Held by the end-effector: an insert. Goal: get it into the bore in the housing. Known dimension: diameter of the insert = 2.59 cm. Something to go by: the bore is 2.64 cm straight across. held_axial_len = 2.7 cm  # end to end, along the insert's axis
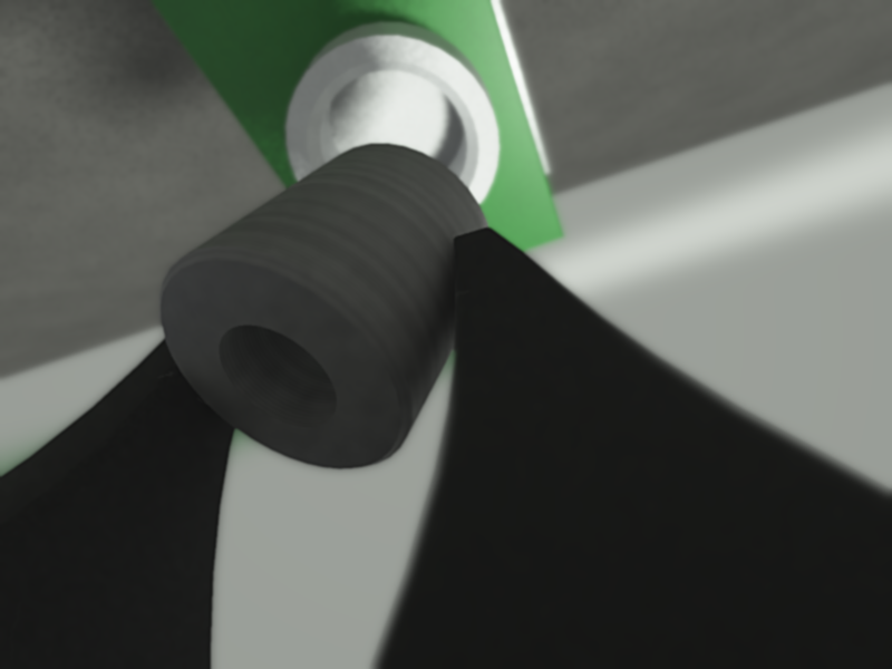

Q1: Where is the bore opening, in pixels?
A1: (393, 154)
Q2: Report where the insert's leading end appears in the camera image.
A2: (397, 243)
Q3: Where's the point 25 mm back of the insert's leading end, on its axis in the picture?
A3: (291, 363)
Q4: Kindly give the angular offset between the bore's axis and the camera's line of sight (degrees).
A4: 24°
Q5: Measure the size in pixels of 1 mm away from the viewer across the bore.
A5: 5.4
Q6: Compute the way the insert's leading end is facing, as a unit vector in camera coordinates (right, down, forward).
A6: [0.33, -0.59, 0.74]
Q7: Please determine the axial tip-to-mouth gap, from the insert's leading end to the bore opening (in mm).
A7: 30.6 mm
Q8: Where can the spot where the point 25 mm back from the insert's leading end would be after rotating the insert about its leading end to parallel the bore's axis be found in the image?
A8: (384, 391)
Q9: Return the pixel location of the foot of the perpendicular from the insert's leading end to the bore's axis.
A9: (381, 253)
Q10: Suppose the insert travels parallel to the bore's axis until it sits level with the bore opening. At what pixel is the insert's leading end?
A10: (406, 145)
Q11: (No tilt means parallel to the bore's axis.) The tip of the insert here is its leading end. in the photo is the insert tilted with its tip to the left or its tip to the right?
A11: right
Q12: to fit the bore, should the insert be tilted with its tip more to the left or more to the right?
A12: left
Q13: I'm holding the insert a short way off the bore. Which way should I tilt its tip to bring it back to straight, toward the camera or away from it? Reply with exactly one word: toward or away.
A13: toward
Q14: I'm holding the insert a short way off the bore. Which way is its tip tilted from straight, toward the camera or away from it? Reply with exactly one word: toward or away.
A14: away
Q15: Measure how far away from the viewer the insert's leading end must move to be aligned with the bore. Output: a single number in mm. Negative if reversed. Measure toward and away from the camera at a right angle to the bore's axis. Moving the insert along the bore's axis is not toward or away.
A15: 1.9
